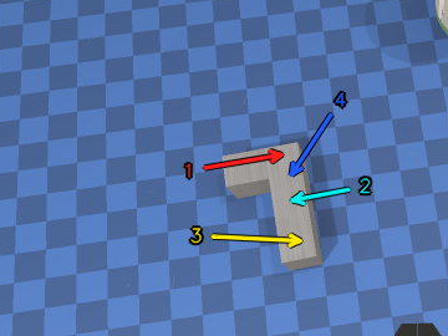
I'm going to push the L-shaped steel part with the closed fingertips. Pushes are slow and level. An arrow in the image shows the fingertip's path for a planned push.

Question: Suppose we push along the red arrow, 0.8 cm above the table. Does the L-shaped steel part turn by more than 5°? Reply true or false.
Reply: true
